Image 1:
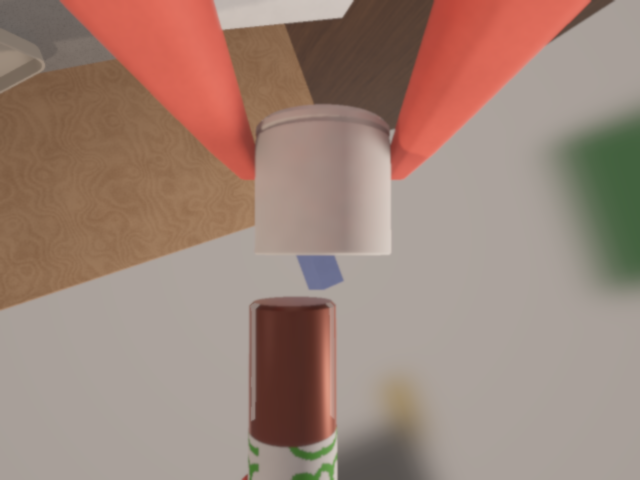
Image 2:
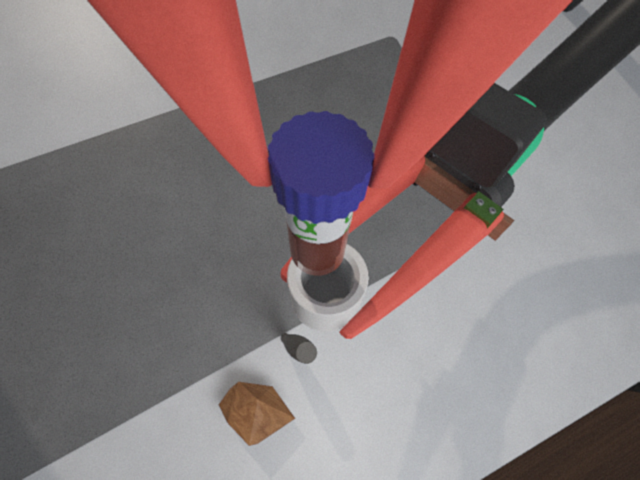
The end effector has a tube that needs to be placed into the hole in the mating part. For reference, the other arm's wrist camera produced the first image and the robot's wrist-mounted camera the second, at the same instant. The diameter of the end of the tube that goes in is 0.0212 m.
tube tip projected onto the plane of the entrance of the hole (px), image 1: (293, 254)

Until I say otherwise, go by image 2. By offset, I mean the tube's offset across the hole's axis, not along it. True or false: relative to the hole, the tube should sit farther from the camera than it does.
False

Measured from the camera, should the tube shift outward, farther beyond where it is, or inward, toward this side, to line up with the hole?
Inward
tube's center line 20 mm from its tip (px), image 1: (292, 383)
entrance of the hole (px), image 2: (327, 275)

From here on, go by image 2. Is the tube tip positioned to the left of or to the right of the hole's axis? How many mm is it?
4.7 mm left

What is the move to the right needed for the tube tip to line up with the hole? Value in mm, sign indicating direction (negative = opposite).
4.7
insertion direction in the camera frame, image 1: [0.00, -1.00, 0.04]
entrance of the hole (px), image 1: (322, 254)
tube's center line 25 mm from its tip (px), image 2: (318, 220)
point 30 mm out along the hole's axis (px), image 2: (330, 245)
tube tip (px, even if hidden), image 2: (317, 250)
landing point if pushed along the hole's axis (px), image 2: (317, 261)
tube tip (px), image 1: (292, 300)

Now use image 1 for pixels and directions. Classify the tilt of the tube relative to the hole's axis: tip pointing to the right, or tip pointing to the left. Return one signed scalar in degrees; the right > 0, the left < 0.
0
